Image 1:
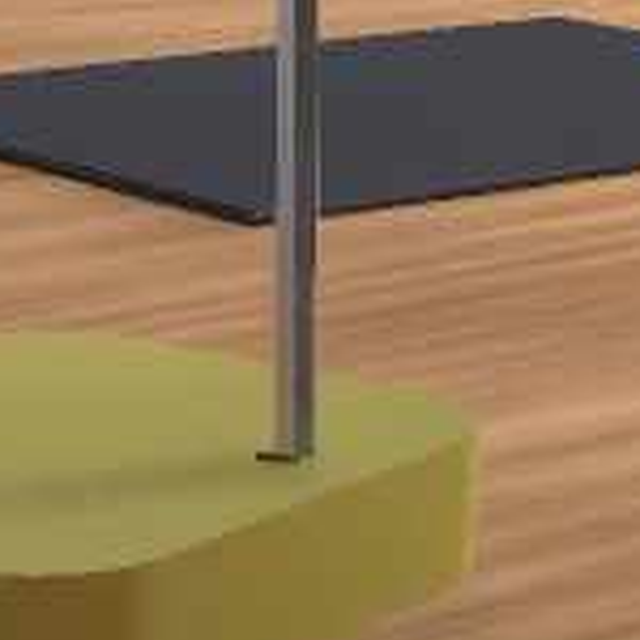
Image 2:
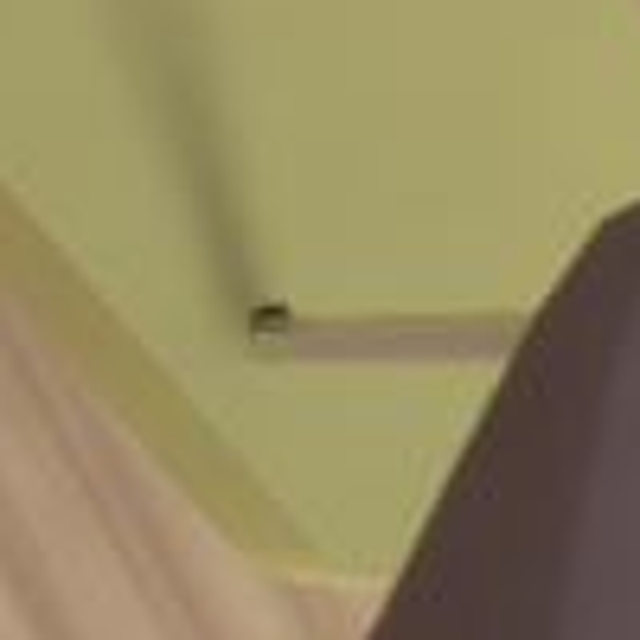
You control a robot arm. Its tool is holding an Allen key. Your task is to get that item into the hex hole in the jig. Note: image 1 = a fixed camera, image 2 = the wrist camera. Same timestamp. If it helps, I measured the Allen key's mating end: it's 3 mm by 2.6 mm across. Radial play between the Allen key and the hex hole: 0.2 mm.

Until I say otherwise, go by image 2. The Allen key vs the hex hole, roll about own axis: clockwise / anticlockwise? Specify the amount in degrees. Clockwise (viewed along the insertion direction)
Can't tell exactly from this view: probably between 8° clockwise and 29° anticlockwise. A closer look or another angle would help.
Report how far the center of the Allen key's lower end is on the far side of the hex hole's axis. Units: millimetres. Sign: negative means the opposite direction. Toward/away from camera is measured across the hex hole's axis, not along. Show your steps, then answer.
Image 2: tip at (260, 342), hex hole at (272, 324)
Image 1: tip at (295, 456), hex hole at (276, 457)
Let g be the gap along the axis, d the offset away from image 2's camera, and s the offset downward in image 2
s ≈ 1.1 mm
In image 2 it looks -0.8 mm out along the axis: 0.55 g + 0.83 d = -0.8
In image 1 it looks 0.1 mm out along the axis: 0.96 g + 0.25 d + 0.07 s = 0.1
Solving: g = 0.3 mm, d = -1.2 mm
=> -1.2
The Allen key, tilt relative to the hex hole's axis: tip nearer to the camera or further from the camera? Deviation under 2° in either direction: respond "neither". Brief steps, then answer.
Tip at (260, 342)
20 mm back along its center line: (500, 337)
If it were straight, that would be at (456, 336)
The difference has a component of 47.2 px further from the camera
At about 14.02 px/mm, that's 47.2 / 14.02 = 3.4 mm
Its back end leans asin(3.4 / 20) = 10° that way, so its tip points nearer to the camera
=> nearer
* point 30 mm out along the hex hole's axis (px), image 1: (292, 22)
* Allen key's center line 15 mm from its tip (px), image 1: (296, 235)
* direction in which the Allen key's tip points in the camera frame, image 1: [0.00, 1.00, 0.03]
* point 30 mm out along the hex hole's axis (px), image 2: (581, 312)
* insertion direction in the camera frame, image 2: [-0.61, 0.05, 0.79]
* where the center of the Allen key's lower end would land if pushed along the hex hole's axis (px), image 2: (257, 342)
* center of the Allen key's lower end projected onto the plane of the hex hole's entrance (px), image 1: (295, 461)
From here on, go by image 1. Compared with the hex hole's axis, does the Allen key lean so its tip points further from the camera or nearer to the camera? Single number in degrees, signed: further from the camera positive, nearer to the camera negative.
-10
